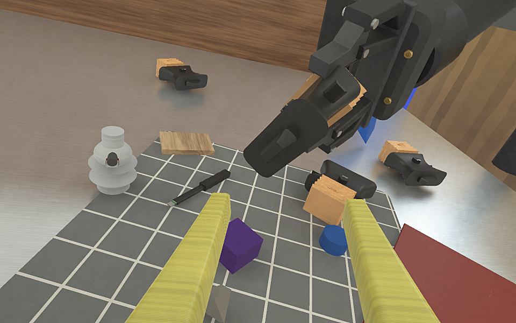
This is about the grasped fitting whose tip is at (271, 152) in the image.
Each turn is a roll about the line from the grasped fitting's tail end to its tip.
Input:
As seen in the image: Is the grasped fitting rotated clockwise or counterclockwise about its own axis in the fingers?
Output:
Clockwise
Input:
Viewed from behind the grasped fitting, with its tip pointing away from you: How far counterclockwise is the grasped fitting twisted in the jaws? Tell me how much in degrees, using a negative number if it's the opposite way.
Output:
29
